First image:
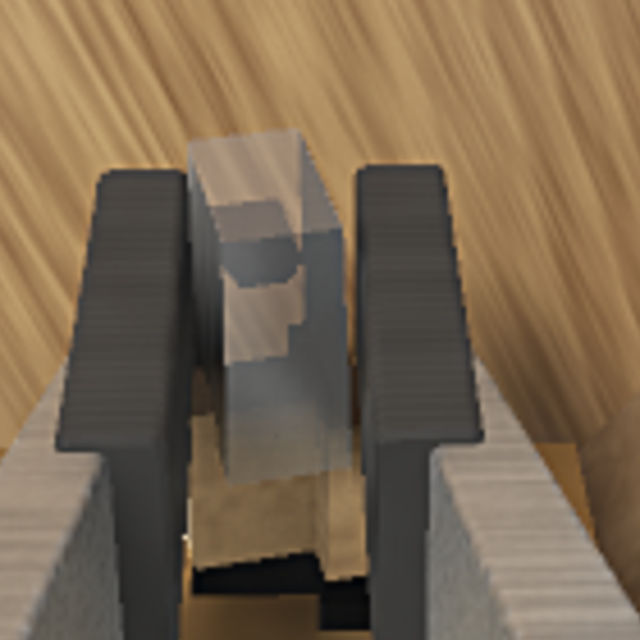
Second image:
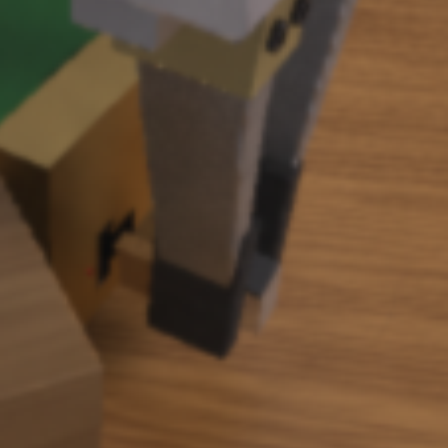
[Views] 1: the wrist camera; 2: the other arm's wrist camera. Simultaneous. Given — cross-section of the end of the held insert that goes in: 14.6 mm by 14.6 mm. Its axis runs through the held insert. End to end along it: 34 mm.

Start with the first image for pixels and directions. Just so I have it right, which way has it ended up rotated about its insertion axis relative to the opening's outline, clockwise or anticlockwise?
Anticlockwise

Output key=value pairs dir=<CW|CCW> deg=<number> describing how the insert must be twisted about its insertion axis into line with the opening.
dir=CW deg=12

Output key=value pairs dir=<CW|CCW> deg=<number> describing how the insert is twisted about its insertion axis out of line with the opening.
dir=CCW deg=12

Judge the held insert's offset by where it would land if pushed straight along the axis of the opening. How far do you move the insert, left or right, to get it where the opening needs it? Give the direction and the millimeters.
1.5 mm right
